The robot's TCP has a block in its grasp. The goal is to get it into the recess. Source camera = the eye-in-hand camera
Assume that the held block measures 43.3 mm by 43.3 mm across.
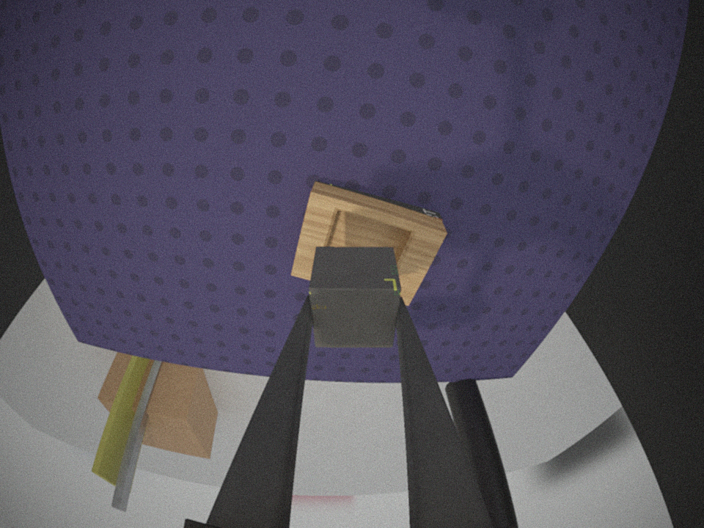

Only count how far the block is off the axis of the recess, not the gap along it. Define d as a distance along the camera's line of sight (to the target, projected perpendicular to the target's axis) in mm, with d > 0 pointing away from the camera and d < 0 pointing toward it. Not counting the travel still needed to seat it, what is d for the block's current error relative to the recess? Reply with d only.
-2
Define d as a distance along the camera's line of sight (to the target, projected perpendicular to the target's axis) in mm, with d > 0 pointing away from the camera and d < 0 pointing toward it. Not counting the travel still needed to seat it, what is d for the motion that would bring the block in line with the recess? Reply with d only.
2
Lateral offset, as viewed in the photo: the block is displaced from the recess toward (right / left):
Left
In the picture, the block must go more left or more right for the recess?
More right
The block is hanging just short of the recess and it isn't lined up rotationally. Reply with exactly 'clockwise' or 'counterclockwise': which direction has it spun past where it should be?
counterclockwise
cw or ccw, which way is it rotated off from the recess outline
ccw
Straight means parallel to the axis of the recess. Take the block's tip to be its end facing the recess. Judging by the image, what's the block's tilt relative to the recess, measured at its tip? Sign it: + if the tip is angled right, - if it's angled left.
-3°
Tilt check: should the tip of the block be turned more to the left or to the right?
right
